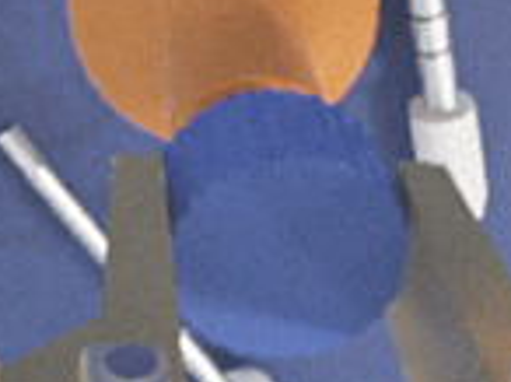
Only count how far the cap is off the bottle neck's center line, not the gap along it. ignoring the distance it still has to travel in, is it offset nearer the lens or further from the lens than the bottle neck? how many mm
nearer the lens, 0.8 mm
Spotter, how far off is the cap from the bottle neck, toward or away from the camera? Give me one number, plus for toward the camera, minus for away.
+0.8 mm
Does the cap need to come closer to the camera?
No.
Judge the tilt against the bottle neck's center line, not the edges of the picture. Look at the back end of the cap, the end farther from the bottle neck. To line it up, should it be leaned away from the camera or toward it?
Toward it
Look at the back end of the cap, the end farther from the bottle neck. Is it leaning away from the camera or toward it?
Away
